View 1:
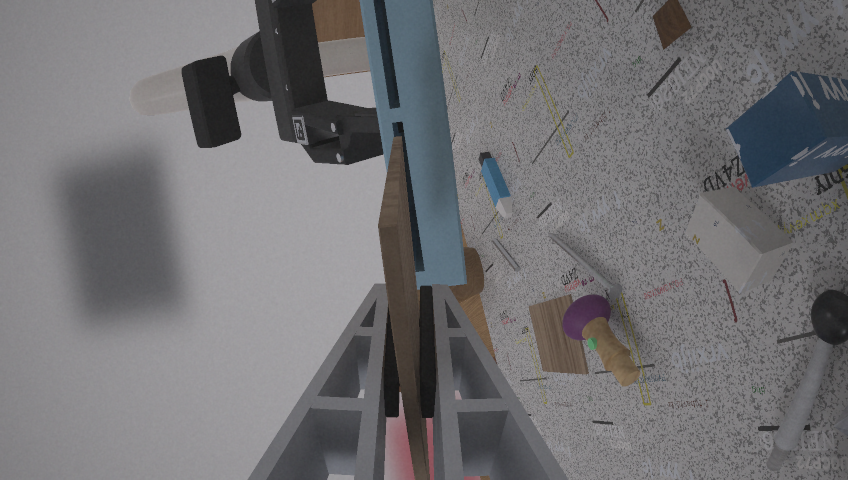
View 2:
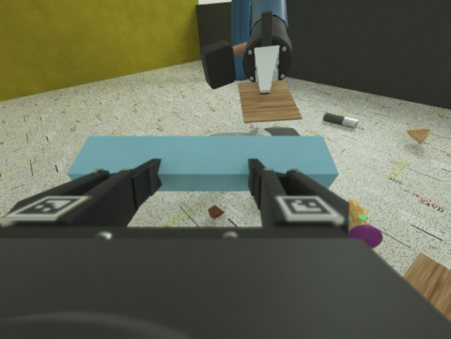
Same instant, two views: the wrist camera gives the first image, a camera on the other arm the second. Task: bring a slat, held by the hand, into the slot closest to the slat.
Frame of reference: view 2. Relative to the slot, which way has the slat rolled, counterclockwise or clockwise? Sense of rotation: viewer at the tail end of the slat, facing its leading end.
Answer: Clockwise
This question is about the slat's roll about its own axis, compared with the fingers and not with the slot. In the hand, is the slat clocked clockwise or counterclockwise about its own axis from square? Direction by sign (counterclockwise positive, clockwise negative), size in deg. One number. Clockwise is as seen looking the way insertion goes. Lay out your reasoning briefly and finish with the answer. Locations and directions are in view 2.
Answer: Across its leading end, its midline runs from (244,122) to (301,118)
Square in the fingers, that would run from (244,124) to (302,116)
So it's rolled about 6° counterclockwise
Answer: 6
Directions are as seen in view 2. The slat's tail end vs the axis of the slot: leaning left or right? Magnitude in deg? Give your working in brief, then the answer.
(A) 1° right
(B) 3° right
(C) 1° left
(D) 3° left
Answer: Leading end at (272,120)
30 mm back along its center line: (267,103)
If it were straight, that would be at (268,101)
The difference has a component of 1.6 px left
At about 1.0 px/mm, that's 1.6 / 1.0 = 1.6 mm
Its tail end leans asin(1.6 / 30) = 3° that way, so its leading end points right
Answer: D
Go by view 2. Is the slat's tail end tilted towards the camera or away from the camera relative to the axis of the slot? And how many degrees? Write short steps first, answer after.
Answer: Leading end at (272,120)
30 mm back along its center line: (267,103)
If it were straight, that would be at (268,101)
The difference has a component of 0.9 px away from the camera
At about 0.81 px/mm, that's 0.9 / 0.81 = 1.1 mm
Its tail end leans asin(1.1 / 30) = 2° that way, so its leading end points towards the camera
Answer: 2° away
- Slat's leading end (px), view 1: (407,229)
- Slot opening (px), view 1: (409,200)
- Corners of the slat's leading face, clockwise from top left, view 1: (393,137), (401,136), (419,309), (412,310)
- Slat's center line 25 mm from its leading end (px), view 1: (407,264)
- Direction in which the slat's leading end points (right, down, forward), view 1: [-0.04, -0.36, 0.93]
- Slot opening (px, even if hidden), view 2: (277,140)
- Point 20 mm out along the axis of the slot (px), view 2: (274,125)
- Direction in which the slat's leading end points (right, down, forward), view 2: [0.04, 0.76, -0.65]
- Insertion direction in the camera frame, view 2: [0.00, 0.79, -0.61]
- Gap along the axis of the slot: 27.1 mm
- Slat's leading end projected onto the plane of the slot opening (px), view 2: (277,140)
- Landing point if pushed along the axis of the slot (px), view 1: (410,199)
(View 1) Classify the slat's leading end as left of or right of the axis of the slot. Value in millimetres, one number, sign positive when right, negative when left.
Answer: 0.3
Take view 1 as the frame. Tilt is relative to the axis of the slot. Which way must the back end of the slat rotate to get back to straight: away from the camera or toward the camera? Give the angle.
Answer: Away from the camera, 3°
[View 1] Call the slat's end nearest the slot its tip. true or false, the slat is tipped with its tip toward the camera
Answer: false
